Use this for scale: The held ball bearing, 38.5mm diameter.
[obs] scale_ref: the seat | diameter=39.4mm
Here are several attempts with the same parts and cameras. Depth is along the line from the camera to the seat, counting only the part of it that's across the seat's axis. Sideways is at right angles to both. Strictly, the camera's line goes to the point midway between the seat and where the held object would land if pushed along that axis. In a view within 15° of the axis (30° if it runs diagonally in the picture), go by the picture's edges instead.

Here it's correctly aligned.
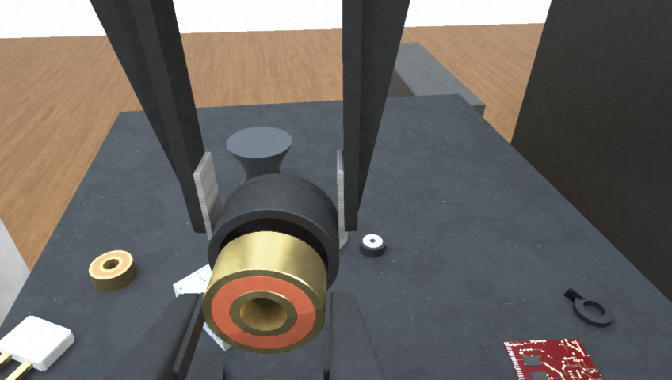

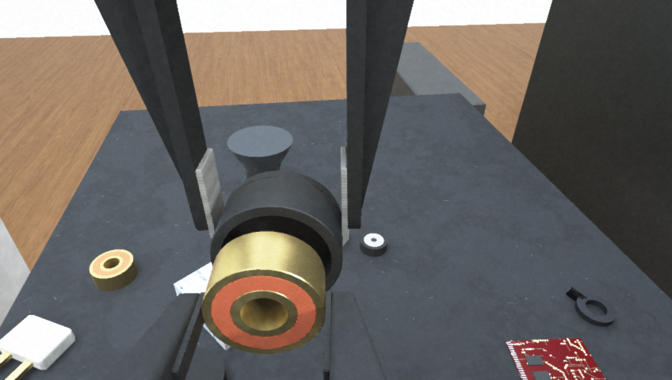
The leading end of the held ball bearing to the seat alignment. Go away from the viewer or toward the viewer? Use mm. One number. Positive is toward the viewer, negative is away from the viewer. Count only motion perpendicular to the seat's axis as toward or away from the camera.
+2
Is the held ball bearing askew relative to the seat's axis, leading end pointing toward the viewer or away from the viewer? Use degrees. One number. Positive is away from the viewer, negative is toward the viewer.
+0.7

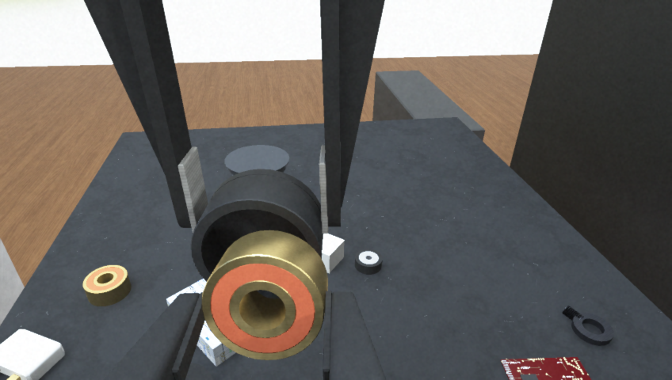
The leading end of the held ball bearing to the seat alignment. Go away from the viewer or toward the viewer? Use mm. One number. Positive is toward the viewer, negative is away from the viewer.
+2
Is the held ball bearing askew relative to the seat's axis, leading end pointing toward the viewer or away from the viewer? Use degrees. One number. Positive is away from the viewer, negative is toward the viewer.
+8.4

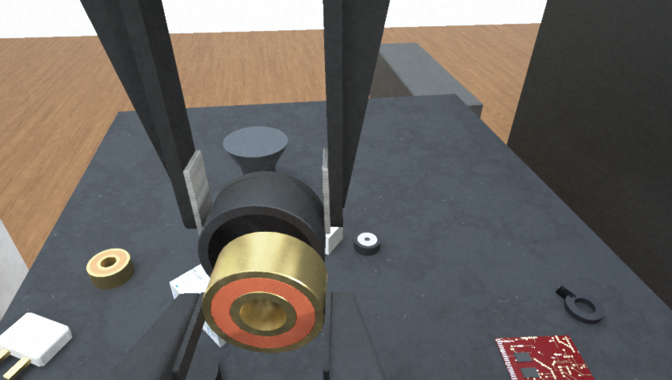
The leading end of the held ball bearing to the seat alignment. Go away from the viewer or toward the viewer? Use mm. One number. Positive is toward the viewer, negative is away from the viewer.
-3
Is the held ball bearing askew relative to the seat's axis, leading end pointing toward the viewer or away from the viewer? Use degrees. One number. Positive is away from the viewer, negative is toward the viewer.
-1.9

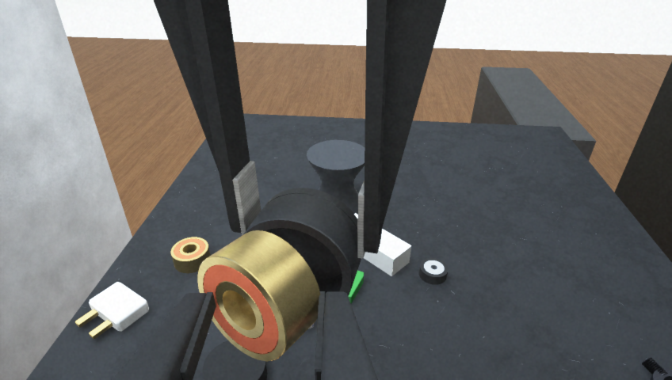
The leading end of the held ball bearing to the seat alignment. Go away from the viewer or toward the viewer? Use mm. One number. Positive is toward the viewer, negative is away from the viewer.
-8

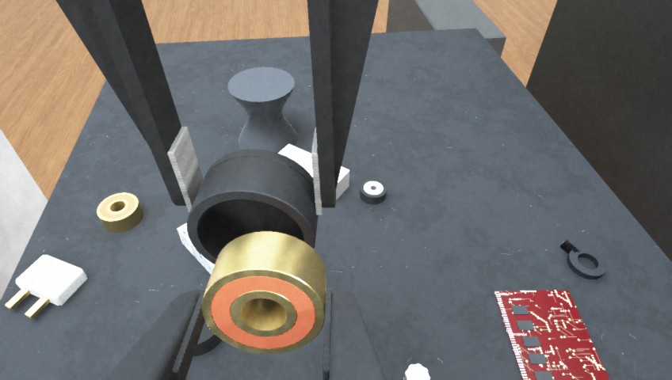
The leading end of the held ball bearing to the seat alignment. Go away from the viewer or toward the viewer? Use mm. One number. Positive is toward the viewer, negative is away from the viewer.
0
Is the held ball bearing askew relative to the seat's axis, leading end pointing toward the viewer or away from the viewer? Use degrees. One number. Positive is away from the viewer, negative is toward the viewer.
+9.6

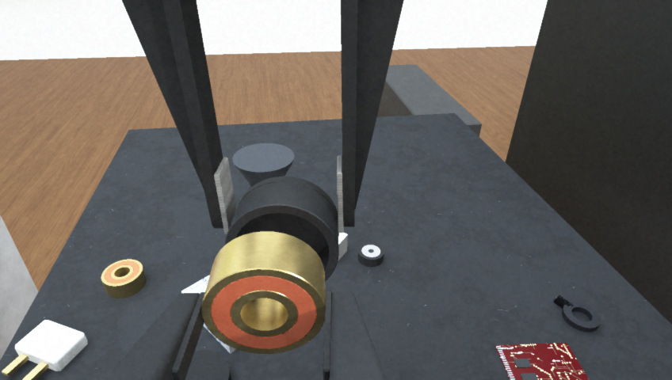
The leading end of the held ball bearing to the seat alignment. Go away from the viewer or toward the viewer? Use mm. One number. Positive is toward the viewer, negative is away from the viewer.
-11
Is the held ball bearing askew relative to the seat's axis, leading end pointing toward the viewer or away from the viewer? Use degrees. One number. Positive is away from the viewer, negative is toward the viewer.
-1.7

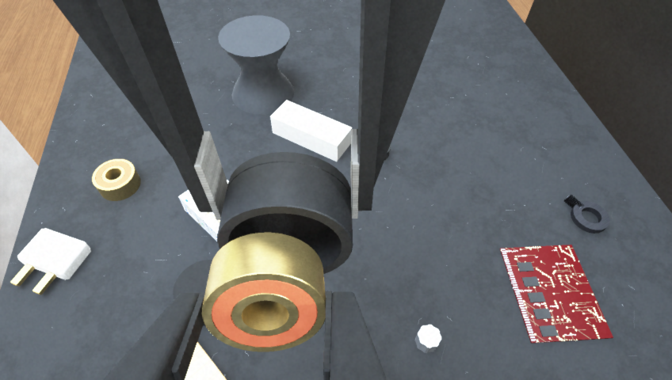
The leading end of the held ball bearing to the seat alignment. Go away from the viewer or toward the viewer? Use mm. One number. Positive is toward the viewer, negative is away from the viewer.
+5
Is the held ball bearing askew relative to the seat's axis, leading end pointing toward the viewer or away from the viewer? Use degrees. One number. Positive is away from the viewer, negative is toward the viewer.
+14.6
